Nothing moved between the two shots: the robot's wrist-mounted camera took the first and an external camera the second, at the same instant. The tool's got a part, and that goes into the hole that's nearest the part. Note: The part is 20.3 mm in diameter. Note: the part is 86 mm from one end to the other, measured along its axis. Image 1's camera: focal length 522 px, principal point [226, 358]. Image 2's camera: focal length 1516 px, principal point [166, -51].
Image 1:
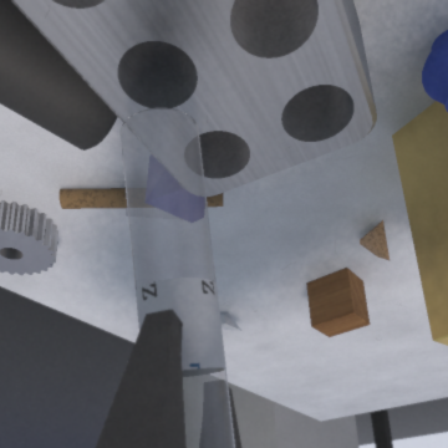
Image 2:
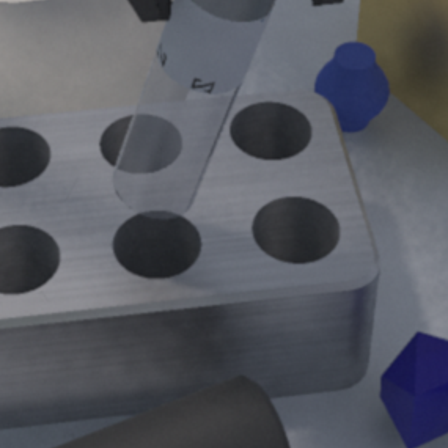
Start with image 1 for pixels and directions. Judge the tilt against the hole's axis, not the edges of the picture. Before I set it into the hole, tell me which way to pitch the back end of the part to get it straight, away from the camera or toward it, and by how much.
Toward the camera by 14°

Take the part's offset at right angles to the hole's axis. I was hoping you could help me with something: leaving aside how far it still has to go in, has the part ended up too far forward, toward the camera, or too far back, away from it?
forward

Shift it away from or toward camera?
Away

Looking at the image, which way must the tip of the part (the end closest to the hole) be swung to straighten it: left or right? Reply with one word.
right

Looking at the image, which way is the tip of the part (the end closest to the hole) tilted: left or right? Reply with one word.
left

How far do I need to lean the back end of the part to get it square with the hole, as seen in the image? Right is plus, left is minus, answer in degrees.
-6°
